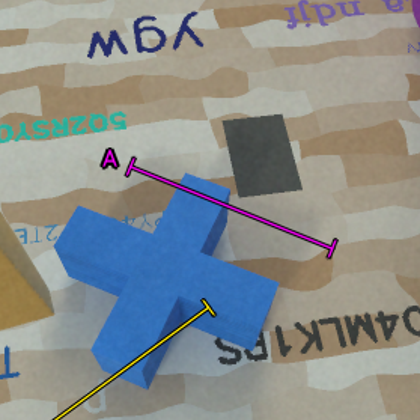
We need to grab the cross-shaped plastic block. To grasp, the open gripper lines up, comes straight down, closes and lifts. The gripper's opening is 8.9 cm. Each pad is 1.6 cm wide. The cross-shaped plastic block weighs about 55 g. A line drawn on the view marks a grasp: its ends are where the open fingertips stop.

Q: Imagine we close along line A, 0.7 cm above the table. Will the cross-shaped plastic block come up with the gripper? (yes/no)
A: yes
